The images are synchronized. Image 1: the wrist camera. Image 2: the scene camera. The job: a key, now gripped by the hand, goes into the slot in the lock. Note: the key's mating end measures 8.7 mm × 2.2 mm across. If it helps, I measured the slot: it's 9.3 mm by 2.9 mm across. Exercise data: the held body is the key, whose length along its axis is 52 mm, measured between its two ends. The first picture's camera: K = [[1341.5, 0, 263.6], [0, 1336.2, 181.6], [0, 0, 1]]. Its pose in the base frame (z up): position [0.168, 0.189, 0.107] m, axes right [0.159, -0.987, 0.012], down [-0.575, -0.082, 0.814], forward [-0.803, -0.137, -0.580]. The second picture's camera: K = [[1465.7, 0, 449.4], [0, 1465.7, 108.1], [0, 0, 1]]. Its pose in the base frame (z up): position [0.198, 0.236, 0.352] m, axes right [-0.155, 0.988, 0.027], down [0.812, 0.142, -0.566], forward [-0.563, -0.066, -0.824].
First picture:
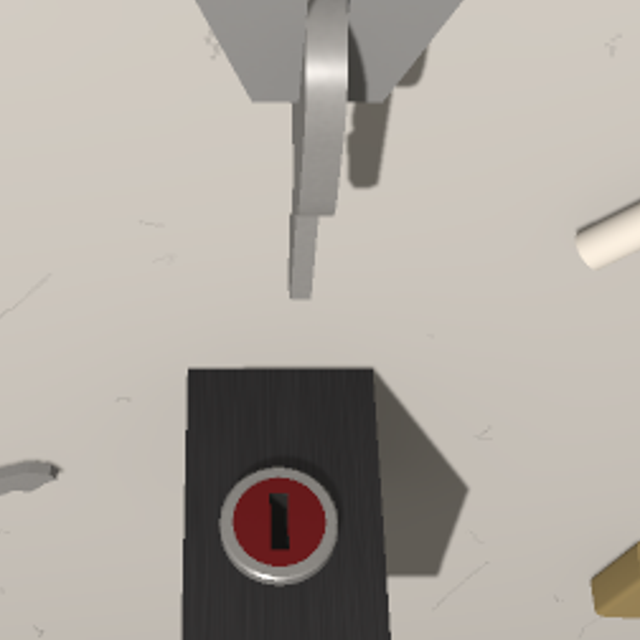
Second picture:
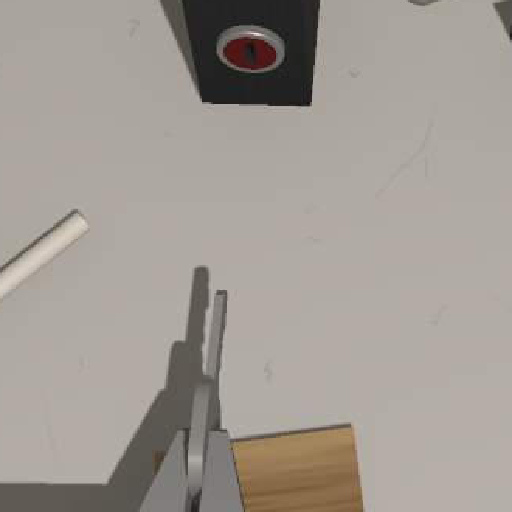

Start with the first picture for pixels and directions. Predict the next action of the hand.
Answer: It's lined up and straight, so guide it straight in.
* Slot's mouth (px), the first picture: (279, 521)
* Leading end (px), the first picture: (298, 280)
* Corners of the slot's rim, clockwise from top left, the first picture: (269, 493), (287, 493), (289, 549), (270, 550)
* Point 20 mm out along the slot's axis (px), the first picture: (283, 469)
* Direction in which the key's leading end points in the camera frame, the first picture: [-0.02, 0.58, 0.82]
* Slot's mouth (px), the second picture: (250, 53)
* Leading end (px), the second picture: (222, 292)
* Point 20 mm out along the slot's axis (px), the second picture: (243, 114)
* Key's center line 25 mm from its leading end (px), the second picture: (211, 387)
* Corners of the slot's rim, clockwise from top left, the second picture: (243, 43), (254, 43), (256, 63), (246, 63)
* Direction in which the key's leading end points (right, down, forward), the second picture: [0.01, -0.82, 0.57]
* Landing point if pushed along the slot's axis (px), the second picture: (249, 53)
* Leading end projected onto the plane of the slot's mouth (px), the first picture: (280, 521)
